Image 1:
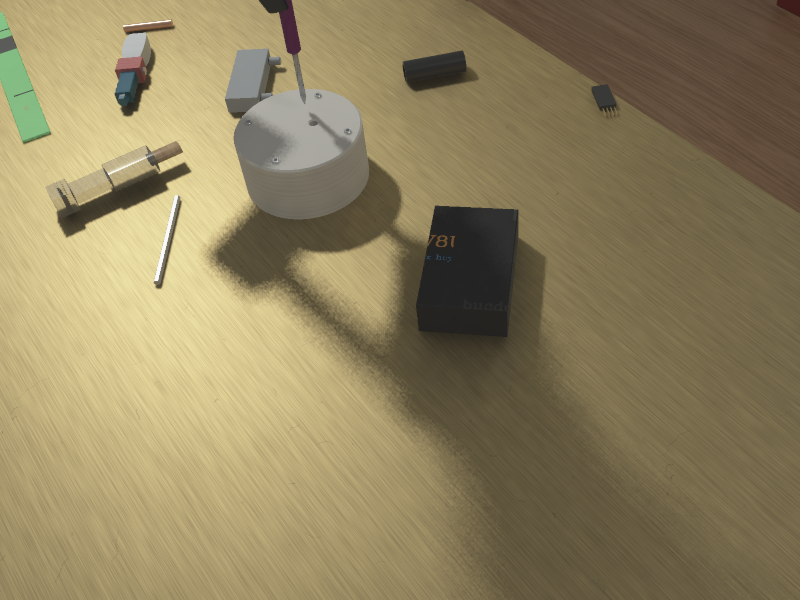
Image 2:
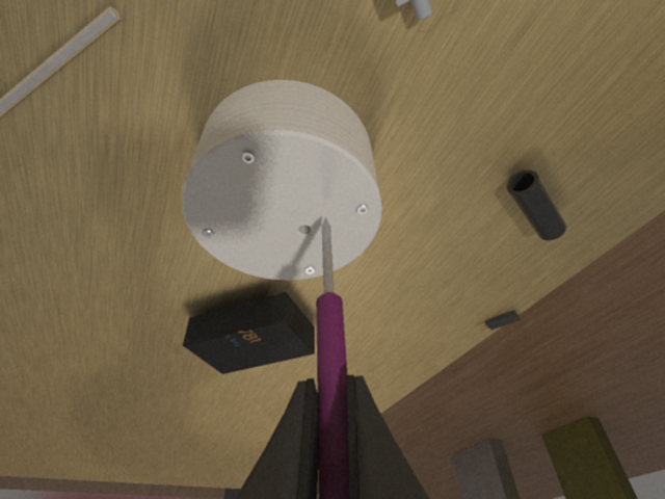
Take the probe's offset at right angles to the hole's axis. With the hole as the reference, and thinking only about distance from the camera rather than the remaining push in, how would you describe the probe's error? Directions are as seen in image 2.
Closer to the camera than the target

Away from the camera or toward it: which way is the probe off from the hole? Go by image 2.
toward

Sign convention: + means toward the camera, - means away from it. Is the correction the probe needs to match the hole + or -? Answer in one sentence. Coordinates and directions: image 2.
The correction is -.

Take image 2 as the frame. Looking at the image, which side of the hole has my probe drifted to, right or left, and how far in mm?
Right, 8.4 mm
